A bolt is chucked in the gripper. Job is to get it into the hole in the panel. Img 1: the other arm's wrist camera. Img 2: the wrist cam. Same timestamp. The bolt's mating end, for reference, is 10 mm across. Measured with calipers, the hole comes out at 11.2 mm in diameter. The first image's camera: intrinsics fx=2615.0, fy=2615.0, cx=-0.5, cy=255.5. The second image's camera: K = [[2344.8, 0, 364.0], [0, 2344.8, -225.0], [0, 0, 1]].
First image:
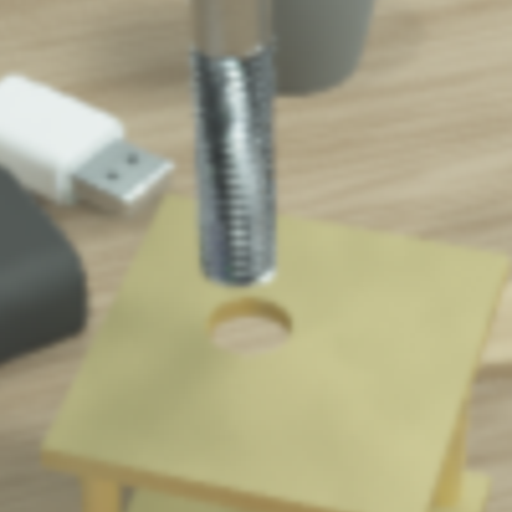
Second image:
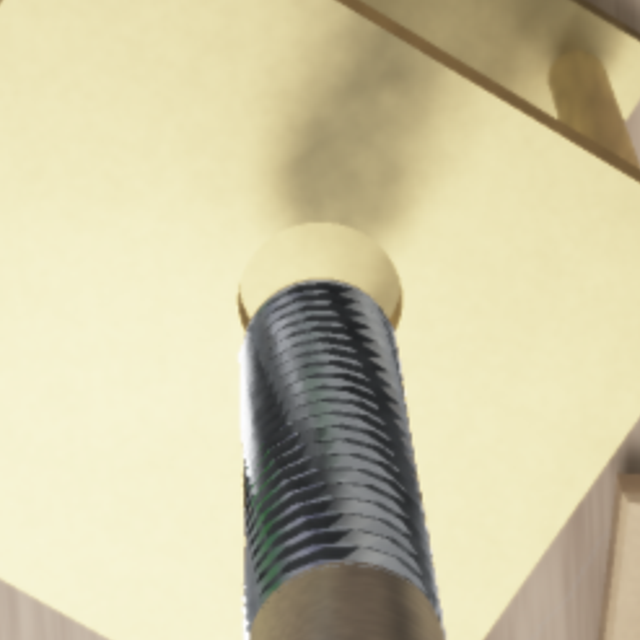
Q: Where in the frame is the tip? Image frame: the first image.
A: (238, 266)
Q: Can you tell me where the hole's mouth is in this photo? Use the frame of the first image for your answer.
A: (249, 326)
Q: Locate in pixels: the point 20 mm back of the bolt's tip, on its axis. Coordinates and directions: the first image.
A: (234, 137)
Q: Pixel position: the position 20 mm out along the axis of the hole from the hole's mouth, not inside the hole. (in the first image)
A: (249, 205)
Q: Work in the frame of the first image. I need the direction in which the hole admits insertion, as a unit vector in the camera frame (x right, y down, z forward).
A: [0.06, 0.76, 0.64]
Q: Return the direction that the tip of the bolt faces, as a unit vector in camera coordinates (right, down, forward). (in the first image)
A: [0.08, 0.79, 0.61]
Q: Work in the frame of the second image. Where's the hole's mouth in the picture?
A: (320, 300)
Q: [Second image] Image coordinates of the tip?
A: (318, 348)
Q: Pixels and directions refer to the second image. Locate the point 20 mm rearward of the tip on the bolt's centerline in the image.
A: (332, 504)
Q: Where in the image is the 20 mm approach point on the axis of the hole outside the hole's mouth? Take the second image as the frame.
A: (319, 442)
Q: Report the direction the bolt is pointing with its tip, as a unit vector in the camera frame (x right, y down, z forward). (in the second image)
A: [-0.06, -0.19, 0.98]
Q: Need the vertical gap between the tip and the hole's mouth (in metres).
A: 0.0104
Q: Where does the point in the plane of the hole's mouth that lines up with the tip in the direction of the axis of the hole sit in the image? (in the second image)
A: (319, 280)
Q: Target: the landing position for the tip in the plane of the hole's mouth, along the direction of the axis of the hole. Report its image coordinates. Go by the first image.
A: (238, 328)
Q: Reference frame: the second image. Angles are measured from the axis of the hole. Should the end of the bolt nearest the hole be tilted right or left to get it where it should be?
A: right
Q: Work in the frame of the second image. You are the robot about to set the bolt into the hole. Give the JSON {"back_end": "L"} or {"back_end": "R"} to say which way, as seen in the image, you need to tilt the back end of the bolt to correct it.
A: {"back_end": "L"}
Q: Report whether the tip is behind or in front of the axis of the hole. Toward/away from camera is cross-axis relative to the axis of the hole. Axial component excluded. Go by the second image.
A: in front
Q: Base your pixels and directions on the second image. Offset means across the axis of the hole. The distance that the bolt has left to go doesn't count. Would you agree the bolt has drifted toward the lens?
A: Yes
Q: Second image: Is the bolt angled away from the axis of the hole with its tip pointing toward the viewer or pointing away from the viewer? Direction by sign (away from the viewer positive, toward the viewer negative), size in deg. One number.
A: 1
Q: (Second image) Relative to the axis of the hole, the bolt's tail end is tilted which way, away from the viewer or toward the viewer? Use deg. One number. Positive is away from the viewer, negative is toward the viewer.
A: -1
